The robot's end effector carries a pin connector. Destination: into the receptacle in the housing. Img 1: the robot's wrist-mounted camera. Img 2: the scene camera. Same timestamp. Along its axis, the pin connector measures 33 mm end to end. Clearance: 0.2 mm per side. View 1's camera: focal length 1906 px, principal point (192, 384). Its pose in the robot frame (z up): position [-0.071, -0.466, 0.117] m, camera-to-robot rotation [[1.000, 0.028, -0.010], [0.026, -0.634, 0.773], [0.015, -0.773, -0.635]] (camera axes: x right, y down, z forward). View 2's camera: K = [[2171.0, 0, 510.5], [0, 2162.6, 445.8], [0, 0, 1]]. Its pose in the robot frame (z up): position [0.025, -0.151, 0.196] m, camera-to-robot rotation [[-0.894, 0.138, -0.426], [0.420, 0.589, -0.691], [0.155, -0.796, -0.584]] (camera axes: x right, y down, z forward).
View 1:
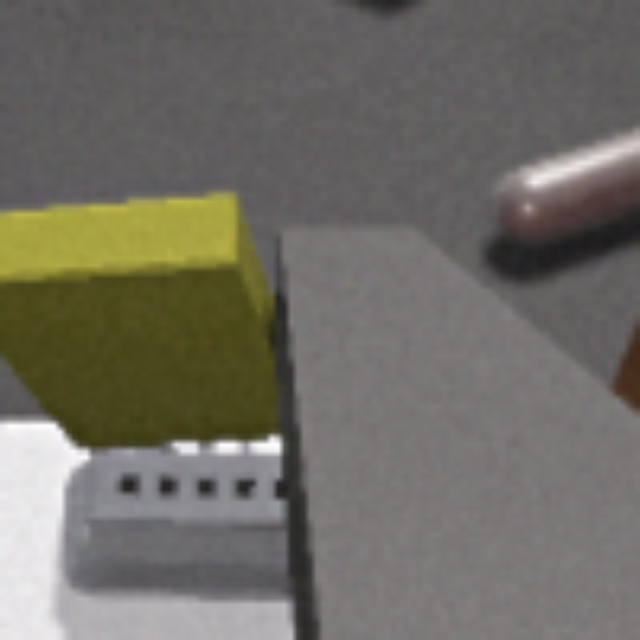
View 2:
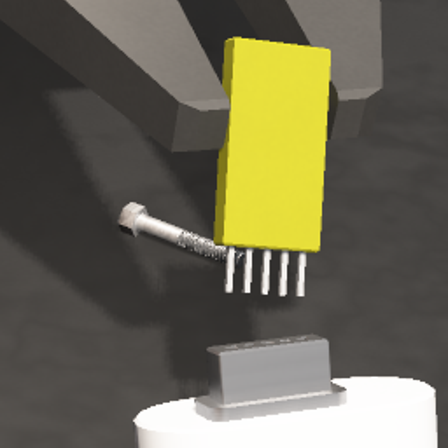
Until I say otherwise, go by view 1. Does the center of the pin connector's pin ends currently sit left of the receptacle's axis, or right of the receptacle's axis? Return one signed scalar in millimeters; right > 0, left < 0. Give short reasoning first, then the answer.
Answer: Tip at (207, 447), receptacle at (206, 487)
Gap along the axis ≈ 6.6 mm
Pushed straight in, it lands at (206, 487)
Its miss has a component of 0.0 px left
Scale that way ≈ 15.28 px/mm
Offset = 0.0 / 15.28 = 0.0 mm
=> 0.0
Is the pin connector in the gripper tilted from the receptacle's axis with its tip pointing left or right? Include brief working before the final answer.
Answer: Tip at (207, 447)
30 mm back along its center line: (104, 265)
If it were straight, that would be at (213, 201)
The difference has a component of 107.0 px left
At about 20.9 px/mm, that's 107.0 / 20.9 = 5.1 mm
Its rear end leans asin(5.1 / 30) = 10° that way, so its tip points right
=> right
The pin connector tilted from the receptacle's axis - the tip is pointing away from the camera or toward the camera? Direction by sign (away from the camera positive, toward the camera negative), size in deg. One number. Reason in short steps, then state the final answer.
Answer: Tip at (207, 447)
30 mm back along its center line: (104, 265)
If it were straight, that would be at (213, 201)
The difference has a component of 59.9 px toward the camera
At about 18.24 px/mm, that's 59.9 / 18.24 = 3.3 mm
Its rear end leans asin(3.3 / 30) = 6° that way, so its tip points away from the camera
=> 6
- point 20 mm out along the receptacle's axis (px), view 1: (209, 353)
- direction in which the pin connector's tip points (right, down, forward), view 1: [0.17, 0.32, 0.93]
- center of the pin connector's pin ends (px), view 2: (264, 294)
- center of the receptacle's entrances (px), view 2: (267, 342)
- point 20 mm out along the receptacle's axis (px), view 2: (257, 194)
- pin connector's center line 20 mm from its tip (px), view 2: (272, 143)
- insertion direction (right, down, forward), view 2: [0.04, 0.97, 0.23]
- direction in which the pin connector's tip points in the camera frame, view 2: [-0.06, 1.00, 0.06]
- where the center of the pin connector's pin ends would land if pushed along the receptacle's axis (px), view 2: (267, 342)
